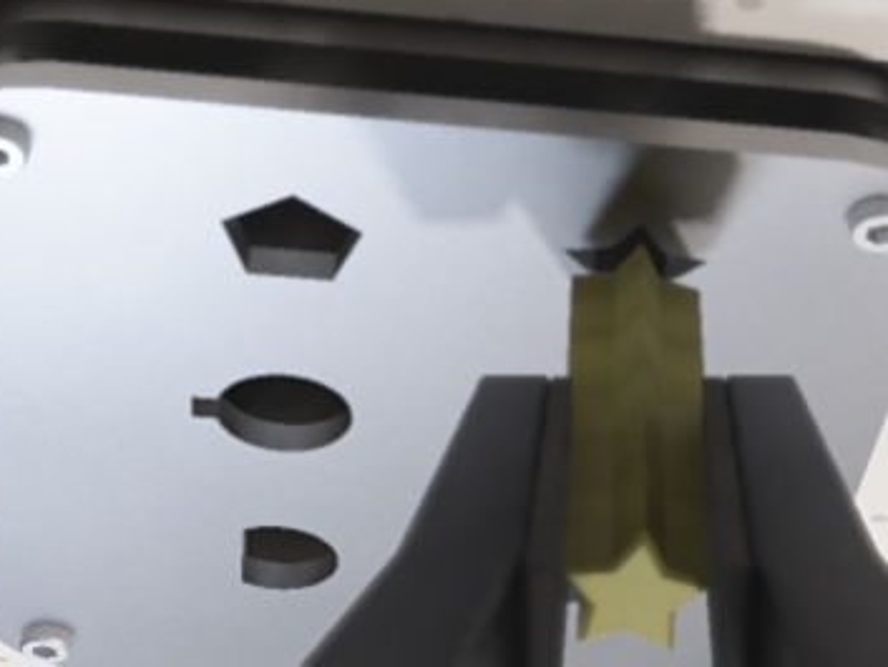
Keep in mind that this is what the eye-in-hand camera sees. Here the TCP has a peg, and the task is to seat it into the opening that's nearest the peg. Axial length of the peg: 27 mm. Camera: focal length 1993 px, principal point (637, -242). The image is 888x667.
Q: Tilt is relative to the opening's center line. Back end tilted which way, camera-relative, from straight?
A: Toward the camera.
